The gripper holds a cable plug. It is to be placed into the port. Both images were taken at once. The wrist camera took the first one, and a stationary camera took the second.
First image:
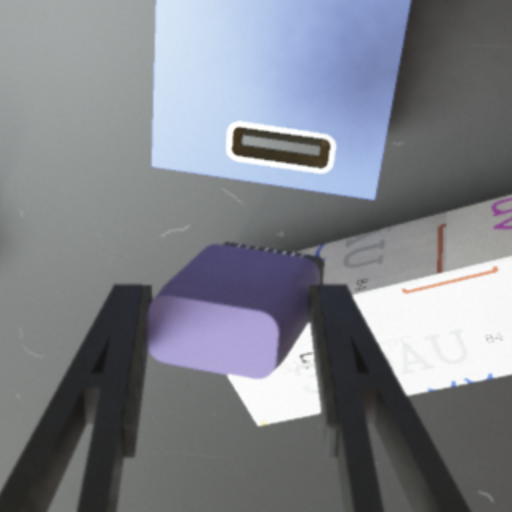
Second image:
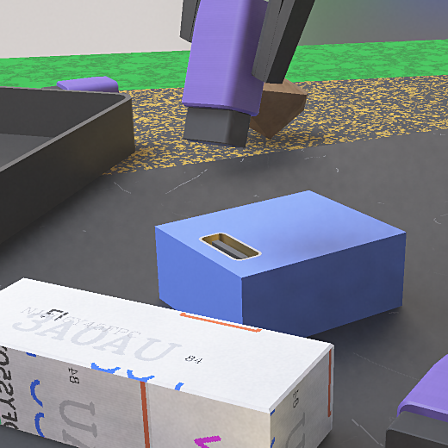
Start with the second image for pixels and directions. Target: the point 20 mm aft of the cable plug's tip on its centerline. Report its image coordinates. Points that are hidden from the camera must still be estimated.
[227, 63]
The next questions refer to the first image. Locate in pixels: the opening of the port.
[280, 147]
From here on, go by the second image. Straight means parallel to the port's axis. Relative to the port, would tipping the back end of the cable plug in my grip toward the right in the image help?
No
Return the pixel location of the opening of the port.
[229, 246]
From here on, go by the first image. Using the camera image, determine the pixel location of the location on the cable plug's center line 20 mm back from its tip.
[239, 304]
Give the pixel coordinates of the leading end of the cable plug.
[271, 266]
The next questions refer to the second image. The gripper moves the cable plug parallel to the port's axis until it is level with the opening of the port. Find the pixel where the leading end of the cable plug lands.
[217, 253]
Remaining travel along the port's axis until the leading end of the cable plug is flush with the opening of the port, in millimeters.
30 mm
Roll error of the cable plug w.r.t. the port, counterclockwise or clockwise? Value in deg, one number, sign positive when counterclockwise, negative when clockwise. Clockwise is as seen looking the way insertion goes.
5
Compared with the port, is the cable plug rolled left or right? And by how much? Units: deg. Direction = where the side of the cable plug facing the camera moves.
5° right
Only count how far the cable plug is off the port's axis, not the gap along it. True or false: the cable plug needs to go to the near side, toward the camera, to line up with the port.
False
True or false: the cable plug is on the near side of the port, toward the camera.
True
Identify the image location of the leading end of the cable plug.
[213, 143]
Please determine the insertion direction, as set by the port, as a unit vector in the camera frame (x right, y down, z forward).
[0.01, 0.89, 0.45]
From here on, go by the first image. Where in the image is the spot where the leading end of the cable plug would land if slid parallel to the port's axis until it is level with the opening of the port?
[290, 172]
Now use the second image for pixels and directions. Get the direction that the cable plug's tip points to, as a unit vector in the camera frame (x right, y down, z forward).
[-0.18, 0.98, 0.13]
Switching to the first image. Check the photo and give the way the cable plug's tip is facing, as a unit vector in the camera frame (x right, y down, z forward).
[0.29, -0.25, 0.92]
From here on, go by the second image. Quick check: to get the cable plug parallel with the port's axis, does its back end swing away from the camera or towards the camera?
towards
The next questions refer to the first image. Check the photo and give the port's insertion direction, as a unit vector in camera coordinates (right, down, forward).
[0.16, -0.59, 0.79]
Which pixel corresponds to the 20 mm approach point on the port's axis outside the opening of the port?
[266, 207]
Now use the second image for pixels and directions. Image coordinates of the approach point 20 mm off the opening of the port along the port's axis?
[227, 174]
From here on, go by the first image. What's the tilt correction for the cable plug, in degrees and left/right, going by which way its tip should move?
11° left
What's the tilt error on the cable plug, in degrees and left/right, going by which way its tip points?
11° right
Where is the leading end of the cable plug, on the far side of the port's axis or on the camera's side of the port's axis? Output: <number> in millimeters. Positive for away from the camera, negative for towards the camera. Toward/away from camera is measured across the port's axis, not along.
5
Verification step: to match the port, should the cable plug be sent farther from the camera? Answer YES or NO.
NO
